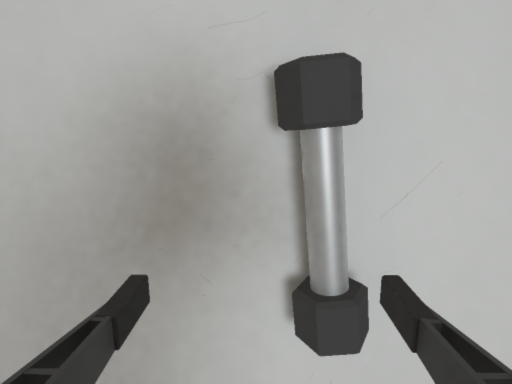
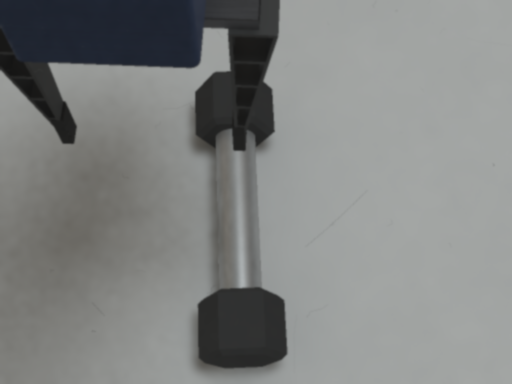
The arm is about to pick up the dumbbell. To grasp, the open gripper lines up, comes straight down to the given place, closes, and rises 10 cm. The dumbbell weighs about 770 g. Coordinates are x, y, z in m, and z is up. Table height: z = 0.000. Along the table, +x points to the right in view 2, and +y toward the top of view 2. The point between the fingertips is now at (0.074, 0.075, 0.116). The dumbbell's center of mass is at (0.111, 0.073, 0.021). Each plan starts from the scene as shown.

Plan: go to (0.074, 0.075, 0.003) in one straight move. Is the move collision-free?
No

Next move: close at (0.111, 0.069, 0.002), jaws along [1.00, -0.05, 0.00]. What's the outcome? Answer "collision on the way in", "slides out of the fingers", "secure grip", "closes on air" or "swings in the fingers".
secure grip

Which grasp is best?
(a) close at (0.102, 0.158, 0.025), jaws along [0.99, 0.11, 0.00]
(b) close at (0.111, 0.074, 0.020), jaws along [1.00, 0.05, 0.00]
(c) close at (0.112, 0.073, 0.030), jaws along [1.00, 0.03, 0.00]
(b)
